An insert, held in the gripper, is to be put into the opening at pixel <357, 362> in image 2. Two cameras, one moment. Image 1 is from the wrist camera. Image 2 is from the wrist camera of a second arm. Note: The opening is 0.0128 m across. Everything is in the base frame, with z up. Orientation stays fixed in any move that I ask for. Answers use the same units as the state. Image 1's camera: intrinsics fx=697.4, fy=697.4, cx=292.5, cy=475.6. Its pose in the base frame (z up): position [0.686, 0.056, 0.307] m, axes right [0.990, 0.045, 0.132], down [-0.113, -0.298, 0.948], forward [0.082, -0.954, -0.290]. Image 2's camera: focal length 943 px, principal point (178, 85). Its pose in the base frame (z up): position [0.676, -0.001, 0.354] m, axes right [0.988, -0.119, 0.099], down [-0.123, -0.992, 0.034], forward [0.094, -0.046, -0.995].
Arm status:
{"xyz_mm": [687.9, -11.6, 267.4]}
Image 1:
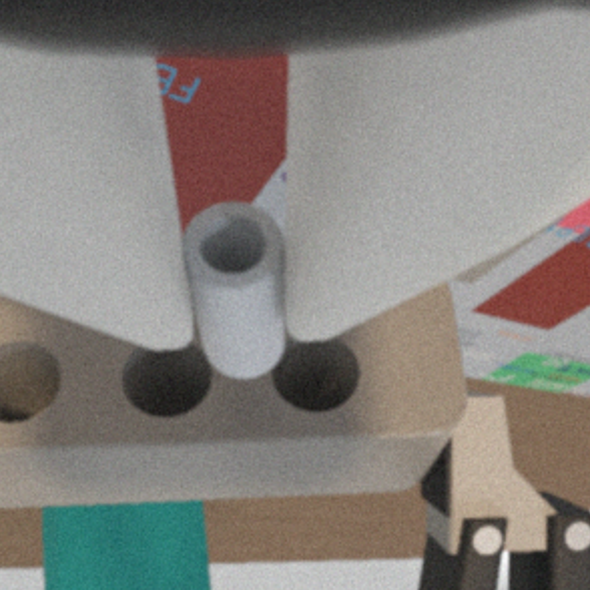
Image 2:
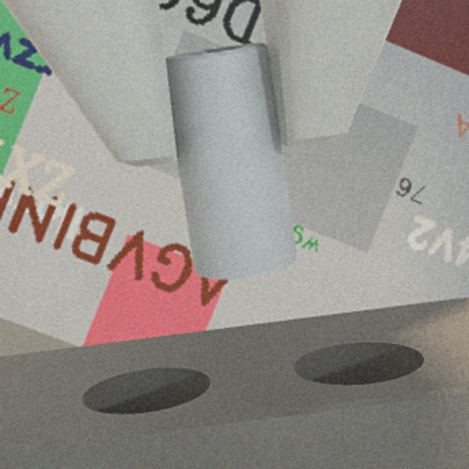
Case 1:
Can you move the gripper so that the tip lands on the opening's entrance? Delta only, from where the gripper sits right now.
[10.0, -11.5, -0.3]
